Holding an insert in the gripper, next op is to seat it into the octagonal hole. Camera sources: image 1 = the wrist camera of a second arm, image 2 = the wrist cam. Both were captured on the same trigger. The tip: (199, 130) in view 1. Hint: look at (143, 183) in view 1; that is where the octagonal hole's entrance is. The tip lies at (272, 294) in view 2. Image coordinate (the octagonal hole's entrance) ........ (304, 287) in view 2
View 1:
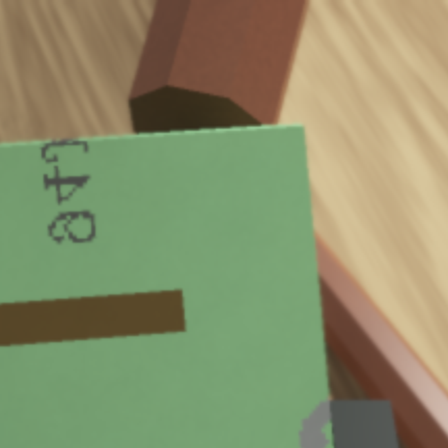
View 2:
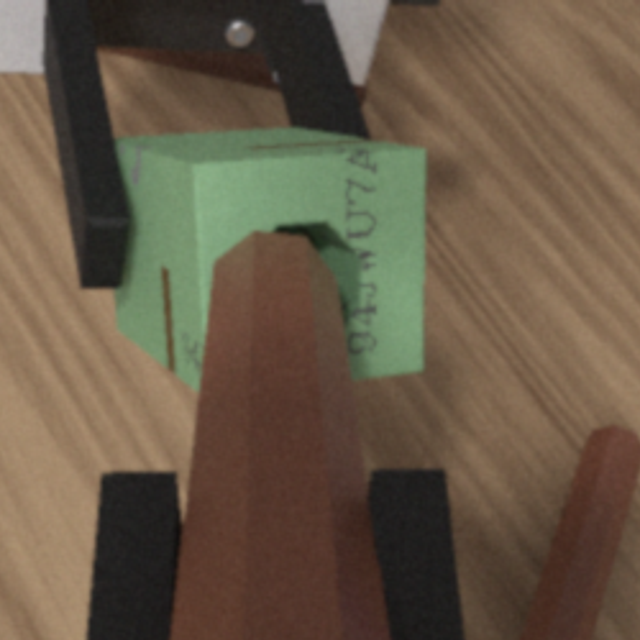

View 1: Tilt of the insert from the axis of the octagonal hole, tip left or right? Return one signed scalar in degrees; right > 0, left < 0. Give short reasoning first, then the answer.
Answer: Tip at (199, 130)
10 mm back along its center line: (223, 43)
If it were straight, that would be at (190, 32)
The difference has a component of 32.5 px right
At about 9.78 px/mm, that's 32.5 / 9.78 = 3.3 mm
Its rear end leans asin(3.3 / 10) = 19° that way, so its tip points left
Answer: -19

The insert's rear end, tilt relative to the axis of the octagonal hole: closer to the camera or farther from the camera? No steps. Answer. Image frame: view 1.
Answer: farther
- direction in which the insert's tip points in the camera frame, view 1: [-0.25, 0.96, -0.15]
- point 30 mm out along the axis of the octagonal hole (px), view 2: (411, 334)
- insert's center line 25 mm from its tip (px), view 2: (272, 373)
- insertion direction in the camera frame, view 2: [-0.37, -0.37, 0.85]
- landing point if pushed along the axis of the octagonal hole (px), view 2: (258, 287)
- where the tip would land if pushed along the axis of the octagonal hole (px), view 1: (203, 178)

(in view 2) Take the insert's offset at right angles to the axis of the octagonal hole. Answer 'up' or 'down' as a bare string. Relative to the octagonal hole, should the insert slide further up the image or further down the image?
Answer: up

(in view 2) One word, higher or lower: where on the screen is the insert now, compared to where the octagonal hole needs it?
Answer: lower

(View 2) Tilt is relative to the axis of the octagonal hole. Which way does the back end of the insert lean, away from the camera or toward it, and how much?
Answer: Toward the camera, 15 degrees.

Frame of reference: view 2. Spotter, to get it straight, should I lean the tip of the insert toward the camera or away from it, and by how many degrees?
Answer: Toward the camera, 15°
